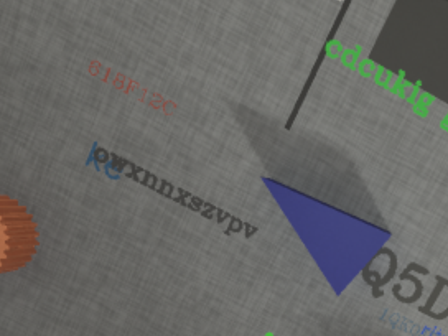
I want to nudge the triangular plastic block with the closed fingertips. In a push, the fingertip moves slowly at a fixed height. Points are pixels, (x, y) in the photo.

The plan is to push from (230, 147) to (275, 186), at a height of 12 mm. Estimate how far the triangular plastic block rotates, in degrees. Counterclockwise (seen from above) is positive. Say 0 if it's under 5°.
0
